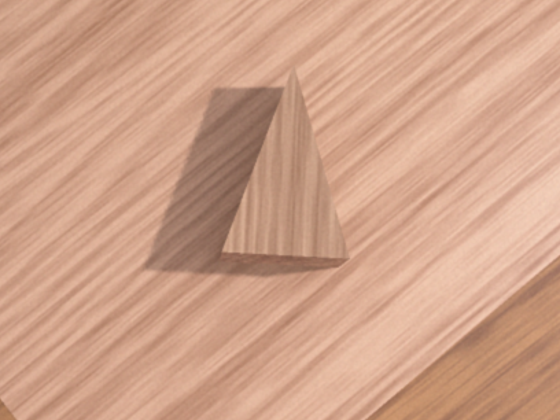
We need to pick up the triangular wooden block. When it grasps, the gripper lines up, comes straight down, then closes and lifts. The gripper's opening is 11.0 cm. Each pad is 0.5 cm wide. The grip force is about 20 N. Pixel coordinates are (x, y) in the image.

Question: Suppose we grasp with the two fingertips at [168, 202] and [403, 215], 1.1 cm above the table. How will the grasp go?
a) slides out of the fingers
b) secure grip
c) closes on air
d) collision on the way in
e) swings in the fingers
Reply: b
